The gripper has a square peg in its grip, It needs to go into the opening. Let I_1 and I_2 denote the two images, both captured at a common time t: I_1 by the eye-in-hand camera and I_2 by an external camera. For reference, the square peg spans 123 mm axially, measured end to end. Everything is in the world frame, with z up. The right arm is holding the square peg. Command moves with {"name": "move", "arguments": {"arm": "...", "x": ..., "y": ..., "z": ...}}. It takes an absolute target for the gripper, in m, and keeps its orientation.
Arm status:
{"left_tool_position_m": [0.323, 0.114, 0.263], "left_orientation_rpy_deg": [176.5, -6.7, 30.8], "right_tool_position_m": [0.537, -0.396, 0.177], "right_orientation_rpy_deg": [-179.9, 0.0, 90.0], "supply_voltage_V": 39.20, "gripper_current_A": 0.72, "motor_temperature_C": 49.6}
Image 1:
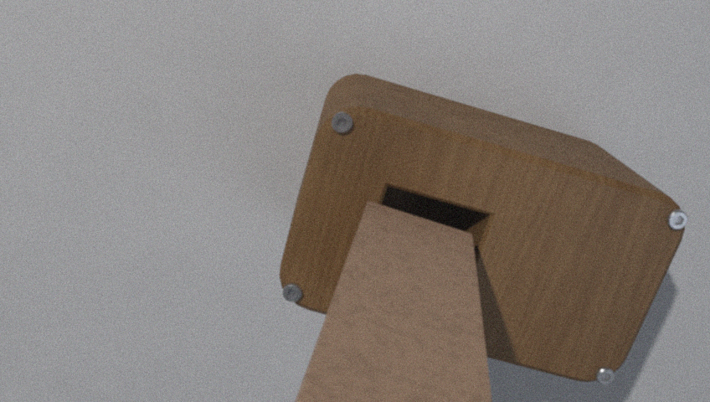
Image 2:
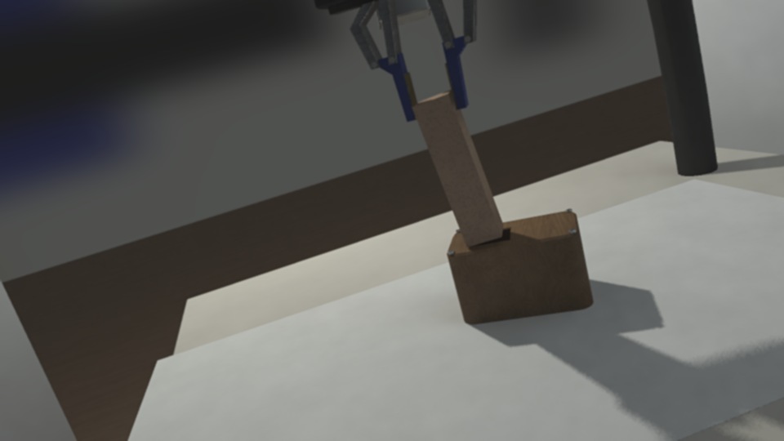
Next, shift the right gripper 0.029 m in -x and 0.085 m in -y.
{"name": "move", "arguments": {"arm": "right", "x": 0.508, "y": -0.481, "z": 0.177}}
